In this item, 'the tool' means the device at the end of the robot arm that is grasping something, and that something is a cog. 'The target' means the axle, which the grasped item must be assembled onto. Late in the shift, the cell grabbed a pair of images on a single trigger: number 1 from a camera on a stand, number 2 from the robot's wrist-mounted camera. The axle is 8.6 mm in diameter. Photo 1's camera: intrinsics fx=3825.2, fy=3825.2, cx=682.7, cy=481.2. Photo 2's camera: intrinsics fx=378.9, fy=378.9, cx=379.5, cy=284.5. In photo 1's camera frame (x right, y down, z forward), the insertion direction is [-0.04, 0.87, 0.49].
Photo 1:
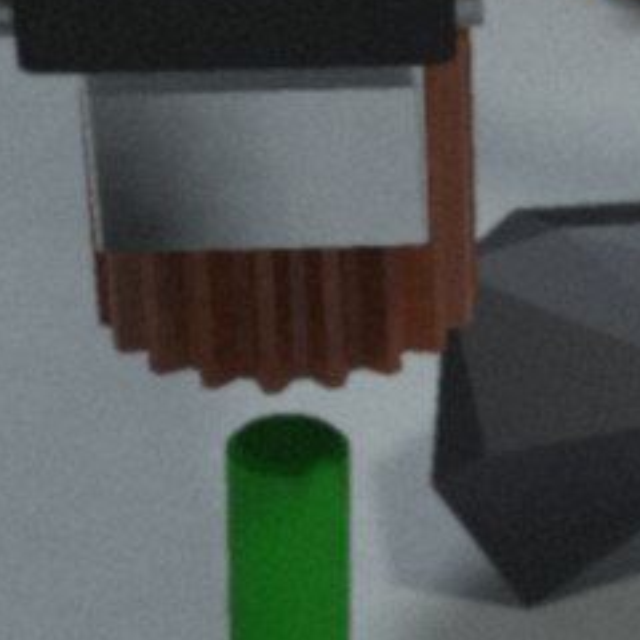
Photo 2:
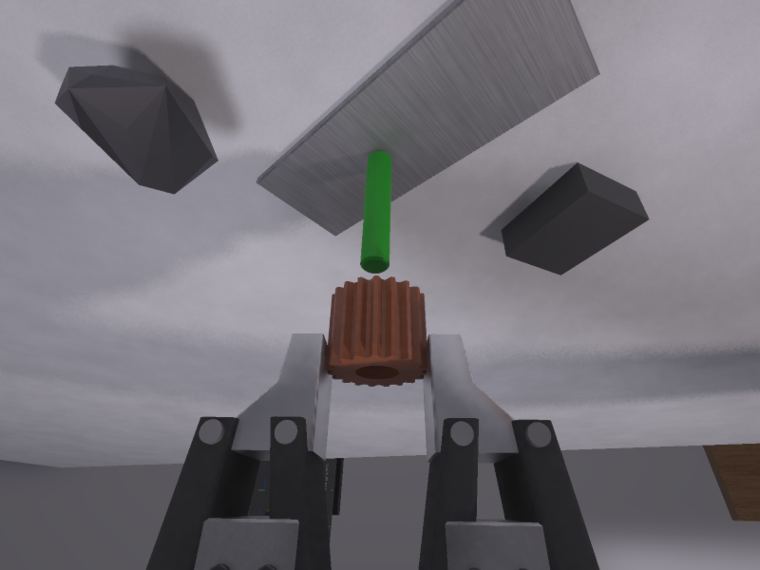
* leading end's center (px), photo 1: (288, 300)
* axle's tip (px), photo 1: (287, 437)
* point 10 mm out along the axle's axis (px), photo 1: (286, 309)
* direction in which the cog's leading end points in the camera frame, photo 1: [-0.01, 0.86, 0.51]
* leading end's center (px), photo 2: (378, 300)
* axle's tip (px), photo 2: (374, 266)
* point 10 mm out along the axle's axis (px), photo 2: (373, 296)
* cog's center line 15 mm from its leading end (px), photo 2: (377, 351)
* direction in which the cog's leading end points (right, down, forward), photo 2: [0.01, -0.86, 0.51]
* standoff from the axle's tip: 11 mm
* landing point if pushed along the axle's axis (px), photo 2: (379, 266)
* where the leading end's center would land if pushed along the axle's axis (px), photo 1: (289, 447)
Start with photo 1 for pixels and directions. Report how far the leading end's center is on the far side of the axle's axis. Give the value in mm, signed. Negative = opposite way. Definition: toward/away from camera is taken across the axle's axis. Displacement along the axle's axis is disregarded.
-1
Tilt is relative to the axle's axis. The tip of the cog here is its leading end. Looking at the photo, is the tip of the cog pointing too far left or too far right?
It's pointing too far right.
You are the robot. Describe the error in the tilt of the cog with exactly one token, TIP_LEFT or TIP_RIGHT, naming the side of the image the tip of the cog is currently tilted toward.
TIP_RIGHT
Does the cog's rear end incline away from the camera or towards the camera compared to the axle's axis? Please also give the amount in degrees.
1° towards
